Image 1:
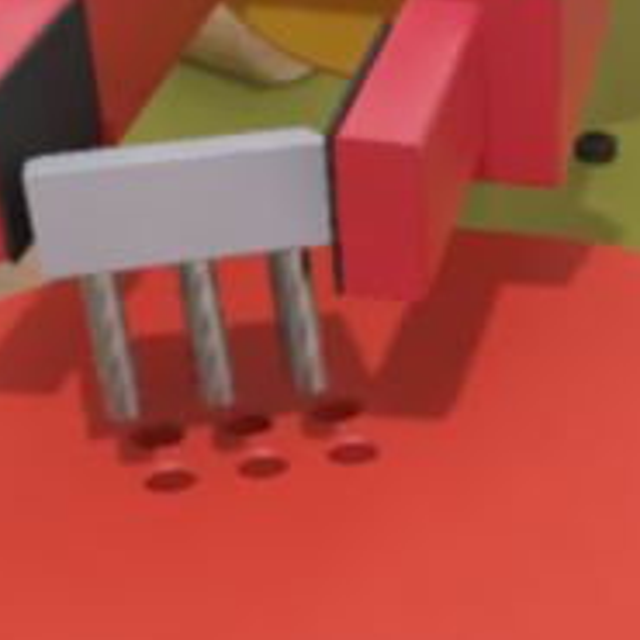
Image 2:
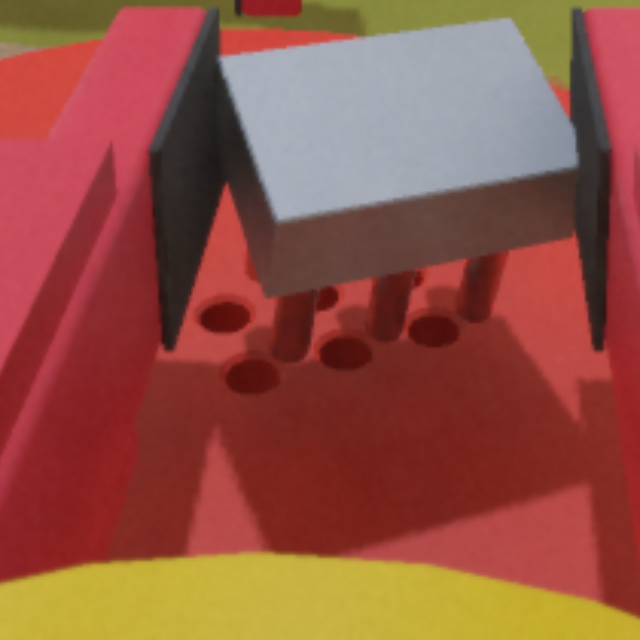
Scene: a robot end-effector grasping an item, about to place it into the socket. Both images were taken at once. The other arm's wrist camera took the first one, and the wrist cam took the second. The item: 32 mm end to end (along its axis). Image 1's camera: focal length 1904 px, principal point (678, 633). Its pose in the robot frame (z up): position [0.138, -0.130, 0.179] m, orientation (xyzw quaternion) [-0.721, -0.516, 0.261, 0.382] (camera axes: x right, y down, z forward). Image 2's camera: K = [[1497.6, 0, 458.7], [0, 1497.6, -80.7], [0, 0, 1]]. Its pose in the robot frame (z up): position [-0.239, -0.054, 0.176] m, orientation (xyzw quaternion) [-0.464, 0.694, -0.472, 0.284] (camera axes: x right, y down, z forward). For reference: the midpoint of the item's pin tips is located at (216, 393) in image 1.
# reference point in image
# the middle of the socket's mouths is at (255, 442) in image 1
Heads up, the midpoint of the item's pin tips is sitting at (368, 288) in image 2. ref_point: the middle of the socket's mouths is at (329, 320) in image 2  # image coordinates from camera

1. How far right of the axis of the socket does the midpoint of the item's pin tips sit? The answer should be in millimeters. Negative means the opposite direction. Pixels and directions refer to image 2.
4.9
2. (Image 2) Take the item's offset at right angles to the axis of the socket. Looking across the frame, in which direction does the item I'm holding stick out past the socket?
To the right.
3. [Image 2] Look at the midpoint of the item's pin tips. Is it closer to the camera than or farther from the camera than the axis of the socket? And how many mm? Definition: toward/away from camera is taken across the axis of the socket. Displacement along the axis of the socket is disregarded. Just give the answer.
closer, 1.7 mm
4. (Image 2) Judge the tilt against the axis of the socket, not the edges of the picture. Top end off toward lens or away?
toward
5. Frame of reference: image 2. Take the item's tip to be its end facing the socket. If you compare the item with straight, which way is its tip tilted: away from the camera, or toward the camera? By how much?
Away from the camera, 15 degrees
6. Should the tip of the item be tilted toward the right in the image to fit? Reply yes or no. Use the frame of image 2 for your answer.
yes
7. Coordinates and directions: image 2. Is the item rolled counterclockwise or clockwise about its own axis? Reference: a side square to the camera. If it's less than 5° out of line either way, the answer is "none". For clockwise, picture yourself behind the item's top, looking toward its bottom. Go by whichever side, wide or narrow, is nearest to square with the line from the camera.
counterclockwise
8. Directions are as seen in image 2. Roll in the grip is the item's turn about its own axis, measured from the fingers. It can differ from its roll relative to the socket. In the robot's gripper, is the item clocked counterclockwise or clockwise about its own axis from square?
counterclockwise
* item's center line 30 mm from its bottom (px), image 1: (176, 163)
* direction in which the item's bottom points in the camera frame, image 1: [0.09, 0.94, 0.34]
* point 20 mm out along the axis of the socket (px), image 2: (330, 187)
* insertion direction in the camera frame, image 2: [-0.04, 0.92, 0.39]
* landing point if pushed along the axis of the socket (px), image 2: (367, 328)
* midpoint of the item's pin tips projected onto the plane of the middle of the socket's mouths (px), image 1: (221, 434)
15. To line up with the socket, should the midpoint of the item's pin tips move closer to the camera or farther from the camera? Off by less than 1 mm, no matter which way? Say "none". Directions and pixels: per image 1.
closer
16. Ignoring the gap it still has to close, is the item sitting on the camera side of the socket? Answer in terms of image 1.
No
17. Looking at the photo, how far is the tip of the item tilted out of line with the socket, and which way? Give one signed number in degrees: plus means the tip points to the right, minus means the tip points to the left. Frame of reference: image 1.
2°
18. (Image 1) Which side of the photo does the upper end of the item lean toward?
The left.
